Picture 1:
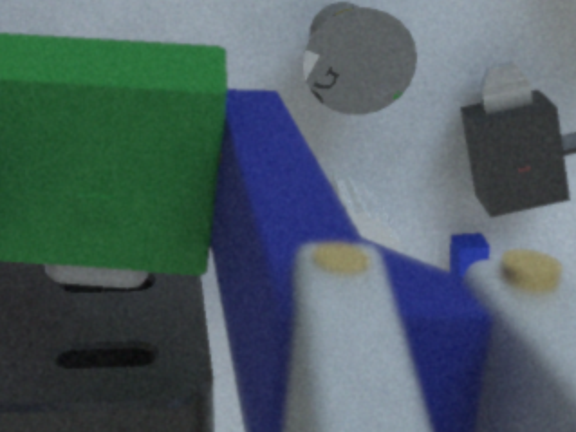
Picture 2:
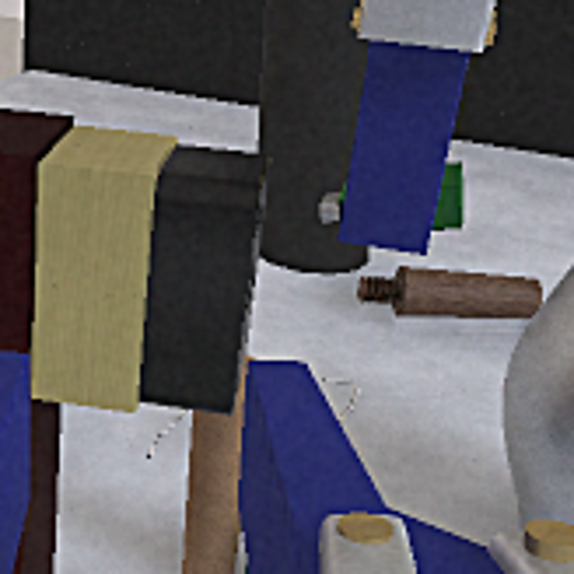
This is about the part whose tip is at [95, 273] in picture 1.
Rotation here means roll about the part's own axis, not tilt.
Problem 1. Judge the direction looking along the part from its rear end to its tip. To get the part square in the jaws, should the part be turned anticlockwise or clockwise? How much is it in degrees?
Anticlockwise, 3°
